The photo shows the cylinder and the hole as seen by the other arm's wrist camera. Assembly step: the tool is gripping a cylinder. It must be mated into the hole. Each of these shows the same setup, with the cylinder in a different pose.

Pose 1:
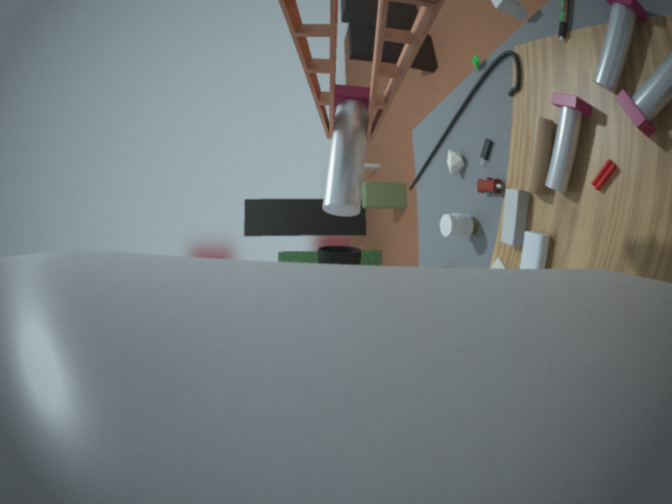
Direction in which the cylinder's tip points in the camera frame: [-0.11, 0.97, -0.20]

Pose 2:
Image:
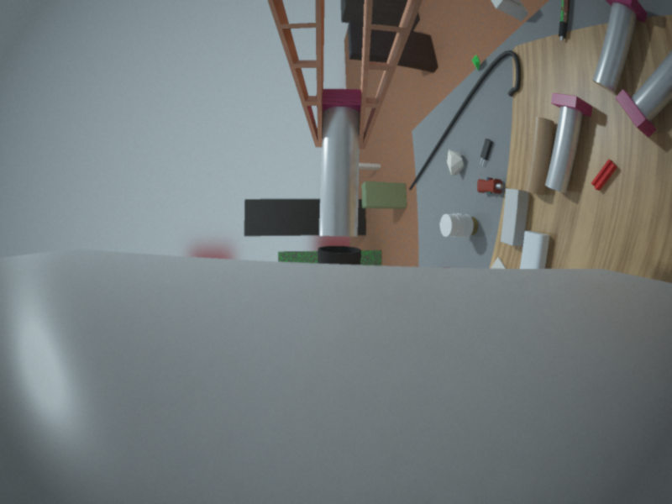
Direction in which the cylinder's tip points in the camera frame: [-0.02, 1.00, 0.04]

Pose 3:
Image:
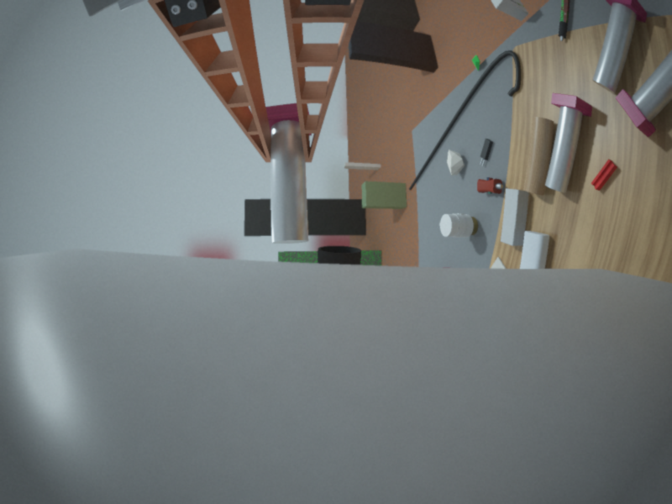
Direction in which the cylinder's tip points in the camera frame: [0.06, 1.00, -0.07]

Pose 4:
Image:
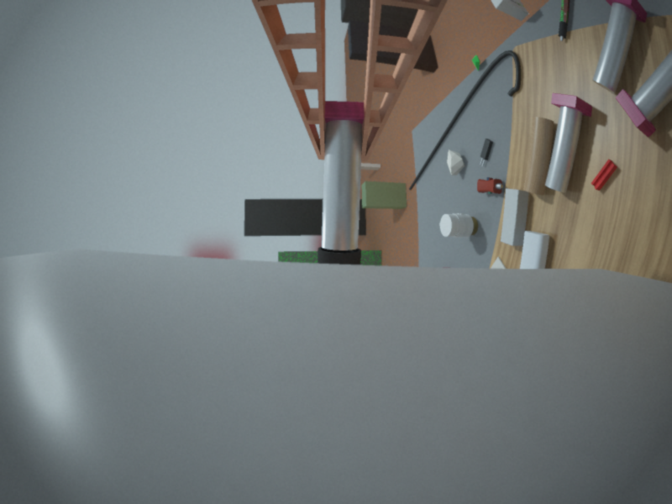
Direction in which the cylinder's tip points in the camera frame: [-0.04, 0.98, 0.17]

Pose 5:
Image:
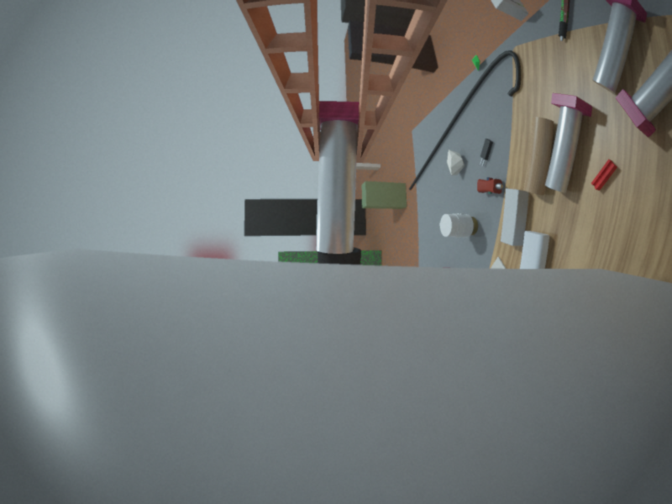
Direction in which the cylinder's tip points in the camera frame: [-0.03, 0.98, 0.17]

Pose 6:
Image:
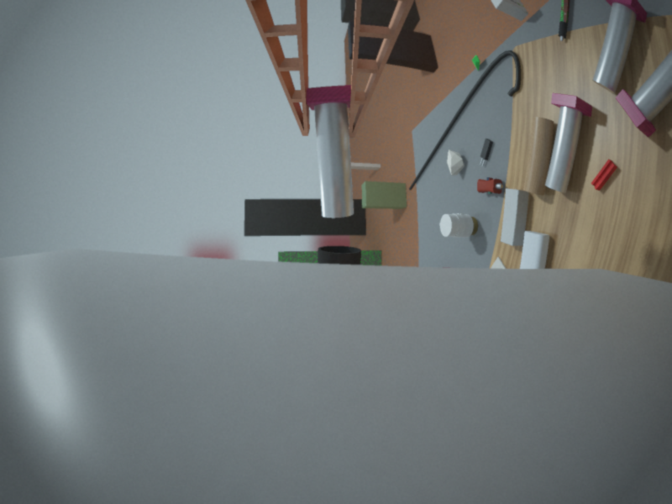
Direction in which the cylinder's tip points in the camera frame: [0.07, 0.94, 0.32]

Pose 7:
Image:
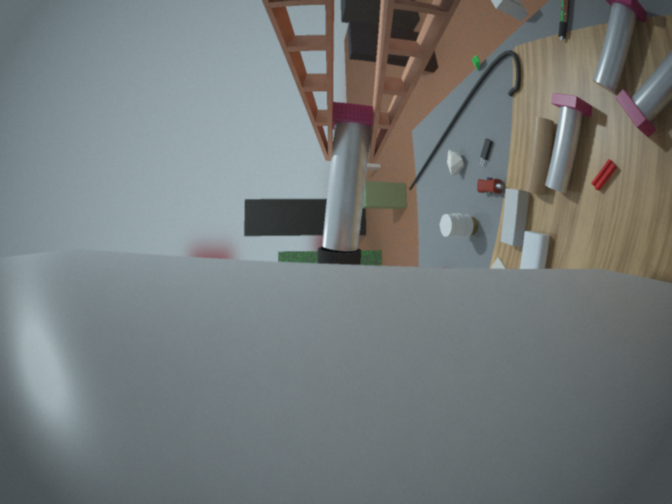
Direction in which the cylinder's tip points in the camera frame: [-0.10, 0.97, 0.20]

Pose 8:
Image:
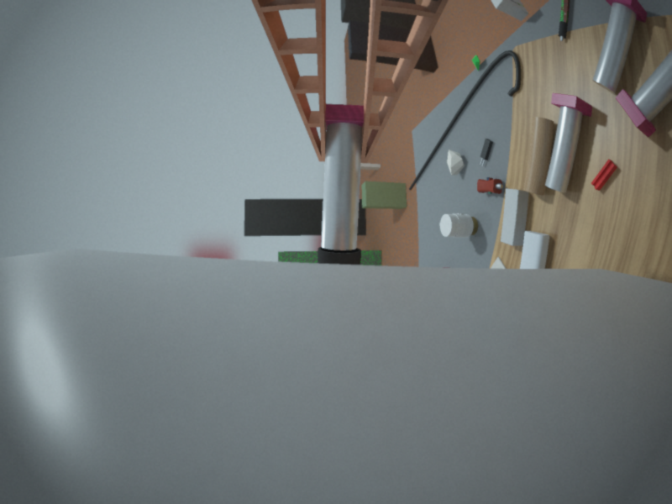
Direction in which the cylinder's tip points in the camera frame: [-0.05, 0.98, 0.17]
